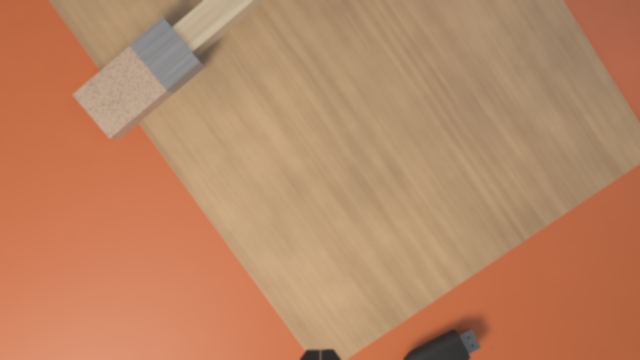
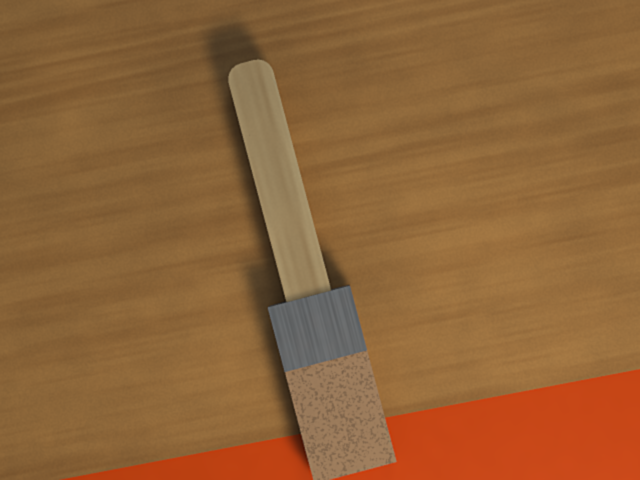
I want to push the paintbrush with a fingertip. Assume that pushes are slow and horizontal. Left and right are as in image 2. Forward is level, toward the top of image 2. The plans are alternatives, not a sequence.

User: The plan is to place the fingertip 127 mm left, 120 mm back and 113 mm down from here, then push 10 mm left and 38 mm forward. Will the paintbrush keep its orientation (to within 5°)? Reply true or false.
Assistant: true

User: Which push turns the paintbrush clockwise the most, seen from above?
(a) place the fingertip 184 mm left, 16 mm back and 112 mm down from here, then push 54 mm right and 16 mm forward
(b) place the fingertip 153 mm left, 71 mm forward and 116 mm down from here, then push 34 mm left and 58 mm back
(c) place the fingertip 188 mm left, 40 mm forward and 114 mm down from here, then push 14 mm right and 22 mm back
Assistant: (a)

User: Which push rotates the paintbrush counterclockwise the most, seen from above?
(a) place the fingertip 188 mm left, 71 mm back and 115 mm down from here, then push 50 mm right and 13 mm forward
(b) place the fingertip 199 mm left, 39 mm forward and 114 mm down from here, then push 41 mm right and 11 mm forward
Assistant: (a)

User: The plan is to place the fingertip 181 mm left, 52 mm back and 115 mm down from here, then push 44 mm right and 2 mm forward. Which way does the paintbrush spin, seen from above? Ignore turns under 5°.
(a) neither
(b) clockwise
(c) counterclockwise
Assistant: c

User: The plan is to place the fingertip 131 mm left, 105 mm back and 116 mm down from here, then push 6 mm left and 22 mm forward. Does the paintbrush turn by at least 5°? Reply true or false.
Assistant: false

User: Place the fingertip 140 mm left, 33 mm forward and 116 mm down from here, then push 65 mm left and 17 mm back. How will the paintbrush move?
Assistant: It slides, and turns counterclockwise by about 35° (seen from above).

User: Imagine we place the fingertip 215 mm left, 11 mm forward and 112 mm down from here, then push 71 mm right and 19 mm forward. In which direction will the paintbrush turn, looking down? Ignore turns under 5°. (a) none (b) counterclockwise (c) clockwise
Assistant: c

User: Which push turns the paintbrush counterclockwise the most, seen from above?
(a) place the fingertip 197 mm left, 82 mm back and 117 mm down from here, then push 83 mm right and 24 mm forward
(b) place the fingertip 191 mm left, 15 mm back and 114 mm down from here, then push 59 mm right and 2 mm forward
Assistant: (a)

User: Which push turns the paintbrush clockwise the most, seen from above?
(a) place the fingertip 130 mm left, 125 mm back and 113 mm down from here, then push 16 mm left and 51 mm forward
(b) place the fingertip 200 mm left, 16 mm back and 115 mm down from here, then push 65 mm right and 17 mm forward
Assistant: (b)
